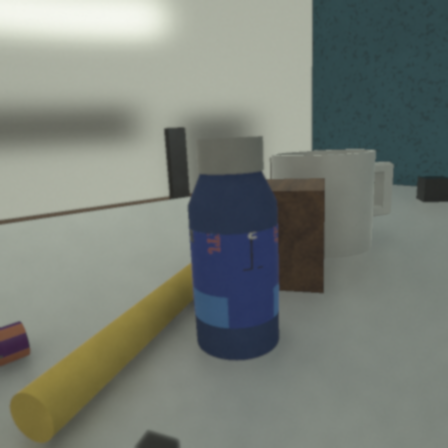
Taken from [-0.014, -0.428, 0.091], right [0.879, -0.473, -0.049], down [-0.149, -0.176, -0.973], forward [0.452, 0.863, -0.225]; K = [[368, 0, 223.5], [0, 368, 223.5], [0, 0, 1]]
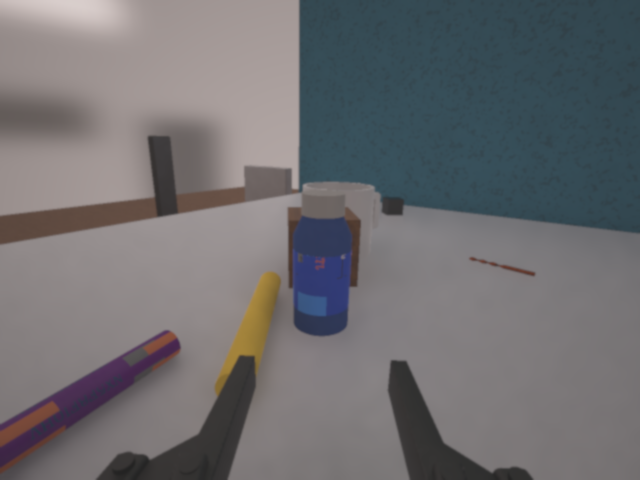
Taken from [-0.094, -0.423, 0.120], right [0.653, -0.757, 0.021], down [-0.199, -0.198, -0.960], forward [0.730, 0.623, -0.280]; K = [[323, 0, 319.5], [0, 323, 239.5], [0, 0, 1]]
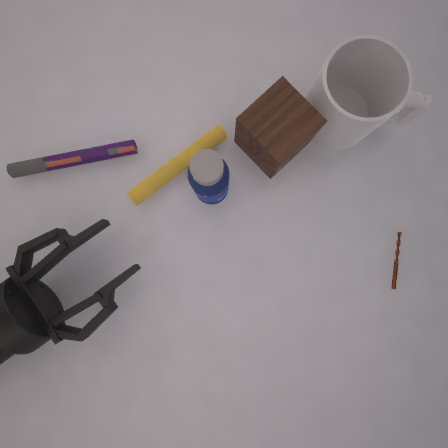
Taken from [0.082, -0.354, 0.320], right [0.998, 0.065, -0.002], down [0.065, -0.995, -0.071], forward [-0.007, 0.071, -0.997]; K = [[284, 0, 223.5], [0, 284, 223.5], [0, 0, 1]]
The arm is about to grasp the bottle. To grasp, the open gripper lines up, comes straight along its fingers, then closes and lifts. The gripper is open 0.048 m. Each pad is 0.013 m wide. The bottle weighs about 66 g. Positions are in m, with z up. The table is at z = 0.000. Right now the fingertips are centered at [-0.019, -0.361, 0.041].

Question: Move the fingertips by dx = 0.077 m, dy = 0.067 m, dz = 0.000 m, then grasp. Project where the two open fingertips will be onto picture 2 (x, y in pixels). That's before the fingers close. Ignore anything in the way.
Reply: [284, 268] and [356, 270]

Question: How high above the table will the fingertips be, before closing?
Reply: 0.041 m

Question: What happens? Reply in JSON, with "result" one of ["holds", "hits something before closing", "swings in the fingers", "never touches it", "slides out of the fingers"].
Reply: {"result": "holds"}

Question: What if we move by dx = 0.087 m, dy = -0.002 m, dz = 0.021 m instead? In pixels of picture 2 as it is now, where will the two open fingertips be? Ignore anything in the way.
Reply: [386, 259] and [477, 262]

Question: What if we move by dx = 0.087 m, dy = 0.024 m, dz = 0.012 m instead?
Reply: [345, 263] and [426, 265]
